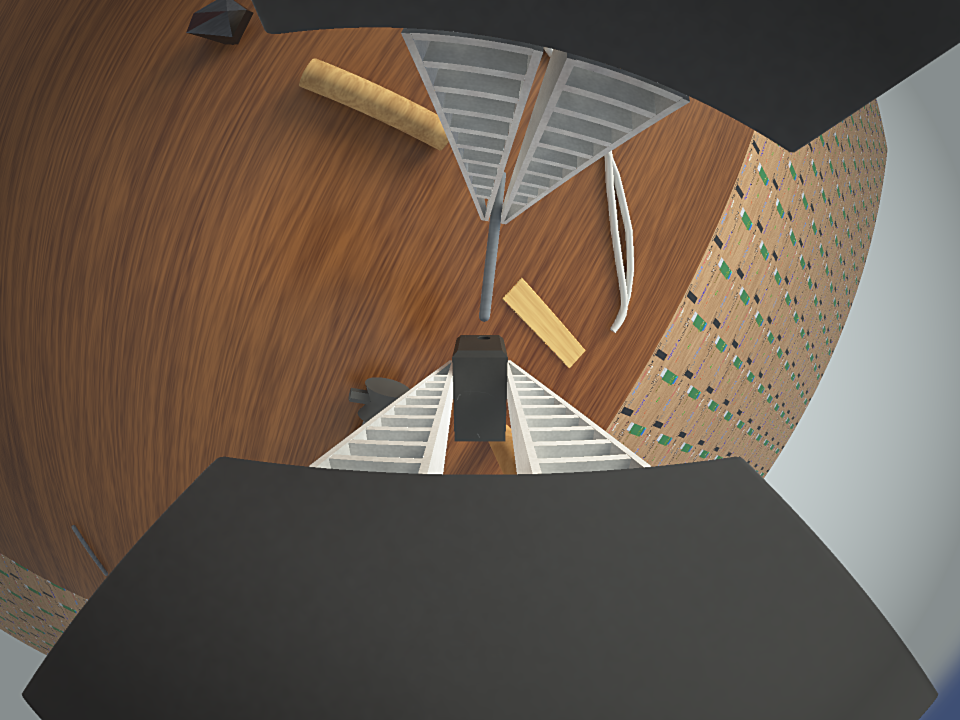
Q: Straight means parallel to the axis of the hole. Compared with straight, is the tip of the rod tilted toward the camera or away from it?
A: The tip is tilted 7.1° toward the camera.
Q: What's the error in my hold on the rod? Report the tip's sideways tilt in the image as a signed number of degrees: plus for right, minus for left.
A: -6.4°
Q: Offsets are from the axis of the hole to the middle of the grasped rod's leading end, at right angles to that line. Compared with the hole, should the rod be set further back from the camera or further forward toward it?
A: Further back
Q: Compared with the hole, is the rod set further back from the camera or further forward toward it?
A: Further forward
